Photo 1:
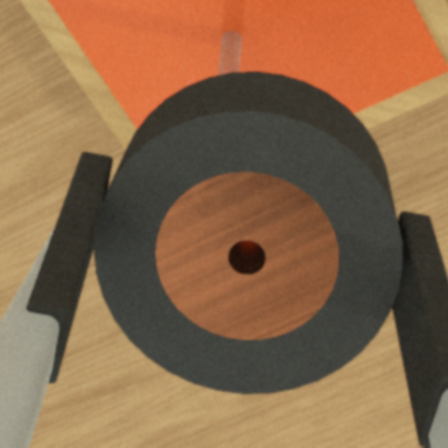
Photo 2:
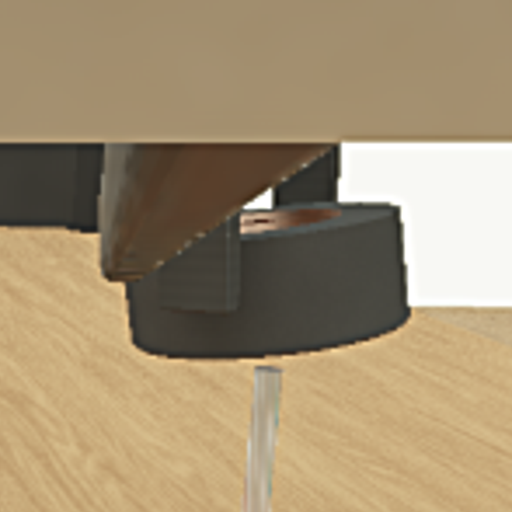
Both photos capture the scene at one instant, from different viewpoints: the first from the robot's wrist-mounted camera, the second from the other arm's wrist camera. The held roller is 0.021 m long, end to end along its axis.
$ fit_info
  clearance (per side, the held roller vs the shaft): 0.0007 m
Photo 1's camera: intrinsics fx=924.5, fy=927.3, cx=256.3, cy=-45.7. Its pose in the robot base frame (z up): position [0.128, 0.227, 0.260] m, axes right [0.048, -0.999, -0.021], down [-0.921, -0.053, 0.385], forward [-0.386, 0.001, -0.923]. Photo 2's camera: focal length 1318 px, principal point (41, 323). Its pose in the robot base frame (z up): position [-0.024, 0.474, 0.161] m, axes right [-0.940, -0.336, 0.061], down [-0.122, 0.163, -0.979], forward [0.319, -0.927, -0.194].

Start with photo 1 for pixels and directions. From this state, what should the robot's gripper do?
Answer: Swing the held roller's tail end 2.2° to the right and 10.7° further from the camera, pivoting on its leading end. Move the held roller 7 mm to the left and 2 mm further from the camera. Then guide it straight on.
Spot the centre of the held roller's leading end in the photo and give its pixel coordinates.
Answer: (253, 200)
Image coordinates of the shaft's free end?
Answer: (217, 187)
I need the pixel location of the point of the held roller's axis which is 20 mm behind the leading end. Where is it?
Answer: (247, 255)
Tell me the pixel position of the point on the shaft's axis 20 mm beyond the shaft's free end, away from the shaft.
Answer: (210, 256)
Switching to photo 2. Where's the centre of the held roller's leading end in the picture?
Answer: (268, 329)
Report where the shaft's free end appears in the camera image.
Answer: (269, 368)
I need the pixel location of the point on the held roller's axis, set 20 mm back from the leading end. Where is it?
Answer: (258, 226)
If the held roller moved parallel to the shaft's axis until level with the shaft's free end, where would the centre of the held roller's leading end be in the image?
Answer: (265, 360)
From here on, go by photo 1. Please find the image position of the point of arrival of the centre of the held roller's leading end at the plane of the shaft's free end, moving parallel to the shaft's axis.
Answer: (254, 181)
